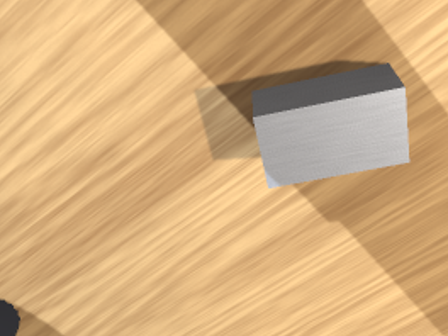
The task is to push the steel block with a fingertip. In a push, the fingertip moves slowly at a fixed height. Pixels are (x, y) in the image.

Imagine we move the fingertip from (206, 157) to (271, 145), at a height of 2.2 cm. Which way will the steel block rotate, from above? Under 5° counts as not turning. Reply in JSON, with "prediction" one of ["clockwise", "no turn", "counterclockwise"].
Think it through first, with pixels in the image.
In the image, it goes mostly right.
The center of mass is at (328, 125). Projected to the push's height, it's at (331, 133).
The push's line passes through the center of mass.
Pushing right, through the center of mass, slides it with almost no turn.
Answer: {"prediction": "no turn"}
